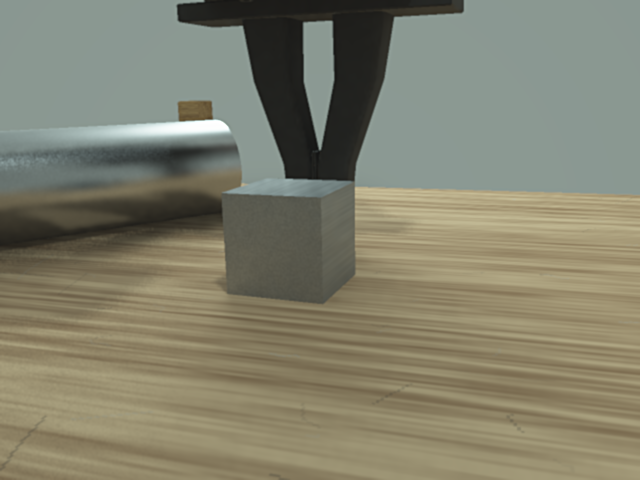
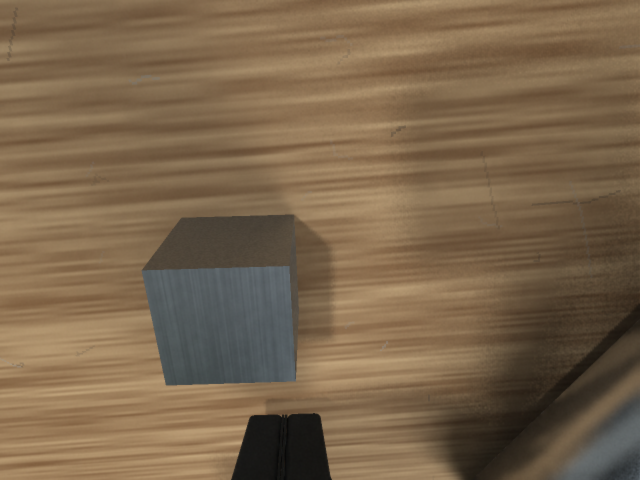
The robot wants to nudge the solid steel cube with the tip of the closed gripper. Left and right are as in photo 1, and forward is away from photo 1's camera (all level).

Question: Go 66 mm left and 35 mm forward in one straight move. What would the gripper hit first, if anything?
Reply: The solid steel rod
